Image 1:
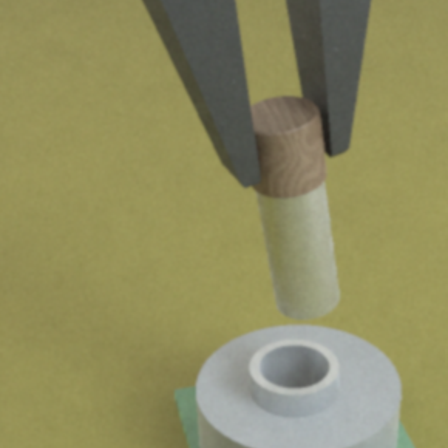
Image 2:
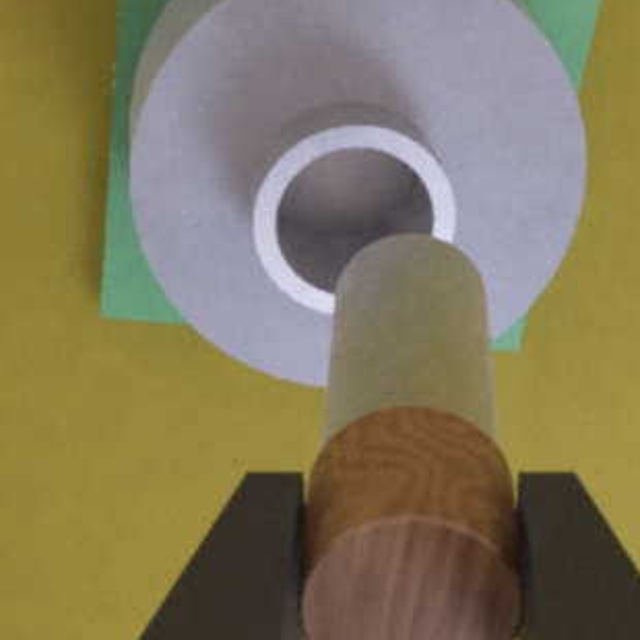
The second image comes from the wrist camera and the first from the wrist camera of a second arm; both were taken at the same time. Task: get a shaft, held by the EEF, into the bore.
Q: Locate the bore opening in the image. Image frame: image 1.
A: (294, 366)
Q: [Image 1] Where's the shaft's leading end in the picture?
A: (307, 299)
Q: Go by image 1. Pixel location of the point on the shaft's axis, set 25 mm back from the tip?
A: (297, 231)
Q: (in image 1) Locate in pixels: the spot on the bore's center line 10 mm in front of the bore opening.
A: (294, 340)
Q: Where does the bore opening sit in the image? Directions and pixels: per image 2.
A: (355, 224)
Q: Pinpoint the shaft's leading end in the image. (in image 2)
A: (410, 304)
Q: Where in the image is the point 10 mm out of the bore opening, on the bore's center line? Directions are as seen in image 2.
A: (363, 255)
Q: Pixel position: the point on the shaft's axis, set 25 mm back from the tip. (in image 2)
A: (410, 405)
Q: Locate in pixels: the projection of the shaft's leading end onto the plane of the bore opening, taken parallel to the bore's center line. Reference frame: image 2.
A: (385, 224)
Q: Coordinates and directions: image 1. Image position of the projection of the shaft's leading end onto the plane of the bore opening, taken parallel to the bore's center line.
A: (307, 363)
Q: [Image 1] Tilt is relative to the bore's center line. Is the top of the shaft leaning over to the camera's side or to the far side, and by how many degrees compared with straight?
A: To the camera's side, 3 degrees.
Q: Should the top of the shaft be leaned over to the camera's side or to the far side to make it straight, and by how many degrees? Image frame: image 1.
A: To the far side, 3 degrees.
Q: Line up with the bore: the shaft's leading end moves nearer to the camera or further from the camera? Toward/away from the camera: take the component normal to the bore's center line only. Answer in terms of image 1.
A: nearer
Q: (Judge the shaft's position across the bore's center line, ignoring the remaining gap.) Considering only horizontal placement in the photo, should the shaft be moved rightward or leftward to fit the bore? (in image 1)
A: It should be moved leftward.
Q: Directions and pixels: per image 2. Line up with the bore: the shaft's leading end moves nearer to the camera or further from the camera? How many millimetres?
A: 1.3 mm nearer
